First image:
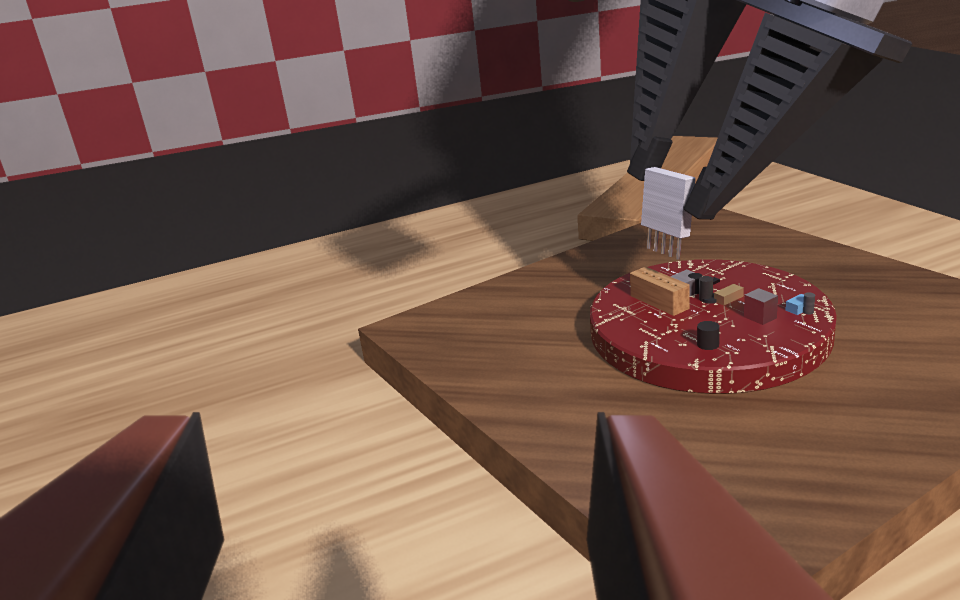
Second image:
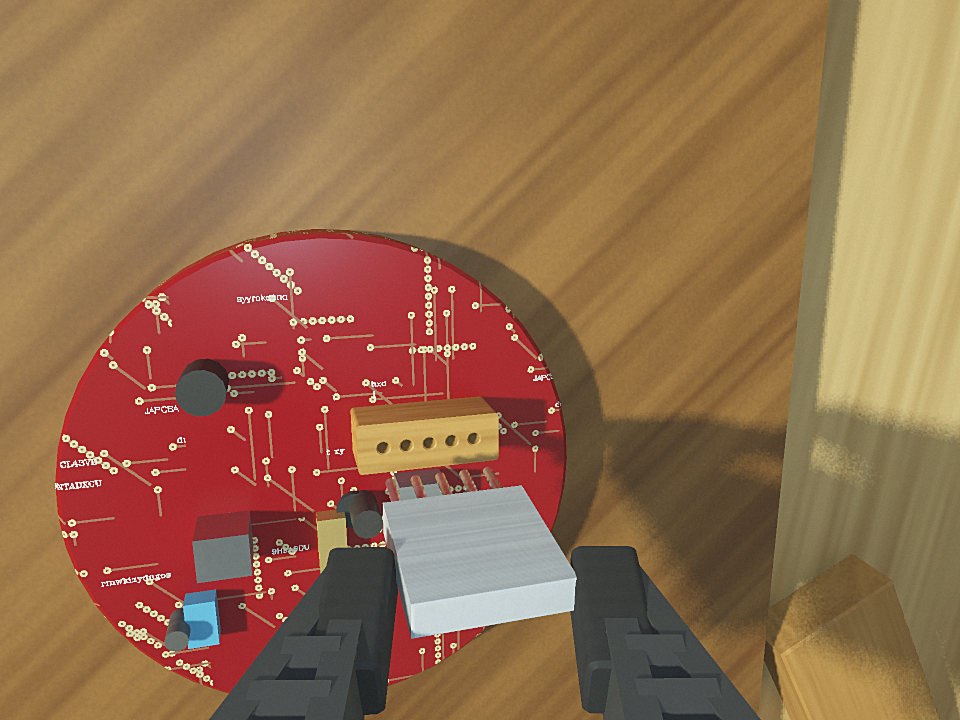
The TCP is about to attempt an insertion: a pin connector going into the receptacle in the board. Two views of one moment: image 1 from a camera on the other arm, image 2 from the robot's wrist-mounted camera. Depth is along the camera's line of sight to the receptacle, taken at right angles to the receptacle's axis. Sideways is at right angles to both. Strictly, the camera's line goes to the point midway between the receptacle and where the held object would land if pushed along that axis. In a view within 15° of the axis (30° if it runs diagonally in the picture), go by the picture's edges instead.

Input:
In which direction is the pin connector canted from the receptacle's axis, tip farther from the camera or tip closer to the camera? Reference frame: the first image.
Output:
Closer
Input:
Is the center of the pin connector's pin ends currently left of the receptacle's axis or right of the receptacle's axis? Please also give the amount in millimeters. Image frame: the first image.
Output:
1 mm right
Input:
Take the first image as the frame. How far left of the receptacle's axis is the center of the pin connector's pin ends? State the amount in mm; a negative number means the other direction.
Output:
-1
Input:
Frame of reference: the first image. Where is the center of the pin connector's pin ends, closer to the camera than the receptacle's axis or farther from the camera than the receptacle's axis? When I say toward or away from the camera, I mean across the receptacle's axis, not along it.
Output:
Farther
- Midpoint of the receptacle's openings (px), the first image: (659, 278)
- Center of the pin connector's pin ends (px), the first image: (662, 253)
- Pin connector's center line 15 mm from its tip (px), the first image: (666, 211)
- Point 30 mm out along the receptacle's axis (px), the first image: (657, 197)
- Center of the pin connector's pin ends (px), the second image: (439, 476)
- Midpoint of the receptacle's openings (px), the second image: (429, 443)
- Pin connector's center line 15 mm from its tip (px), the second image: (466, 538)
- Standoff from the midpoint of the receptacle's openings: 9 mm
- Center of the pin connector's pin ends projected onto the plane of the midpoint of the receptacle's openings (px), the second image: (427, 453)
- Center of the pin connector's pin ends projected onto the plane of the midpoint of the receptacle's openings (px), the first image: (663, 277)
